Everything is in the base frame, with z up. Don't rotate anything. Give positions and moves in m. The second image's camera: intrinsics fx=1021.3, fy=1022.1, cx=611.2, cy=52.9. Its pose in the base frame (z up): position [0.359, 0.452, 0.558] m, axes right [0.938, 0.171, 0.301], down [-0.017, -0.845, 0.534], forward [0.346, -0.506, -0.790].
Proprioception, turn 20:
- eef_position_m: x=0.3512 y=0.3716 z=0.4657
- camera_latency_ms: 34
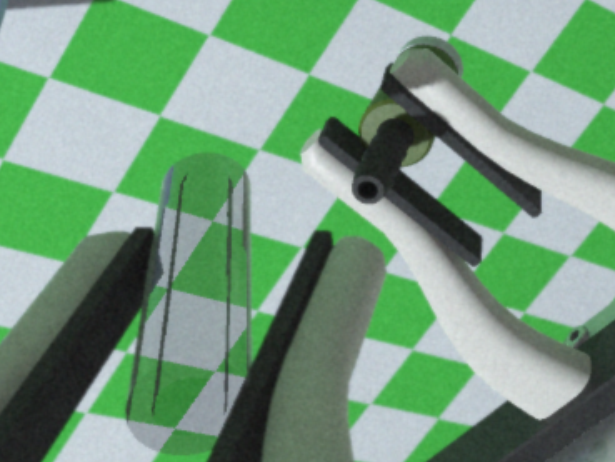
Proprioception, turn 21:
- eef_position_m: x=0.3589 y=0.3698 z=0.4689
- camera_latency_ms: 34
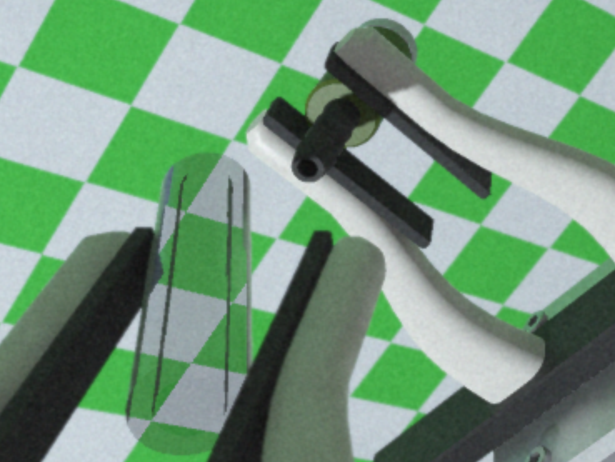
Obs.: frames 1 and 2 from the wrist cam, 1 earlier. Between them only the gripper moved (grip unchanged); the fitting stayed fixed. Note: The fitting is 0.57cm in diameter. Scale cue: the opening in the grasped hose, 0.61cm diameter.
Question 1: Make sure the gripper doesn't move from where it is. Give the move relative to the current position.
x=0.0000 y=0.0000 z=0.0000

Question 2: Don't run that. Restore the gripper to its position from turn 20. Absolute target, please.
x=0.3512 y=0.3716 z=0.4657

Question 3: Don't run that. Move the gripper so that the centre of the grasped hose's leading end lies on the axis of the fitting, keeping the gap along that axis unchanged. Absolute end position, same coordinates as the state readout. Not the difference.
x=0.3671 y=0.3680 z=0.4723
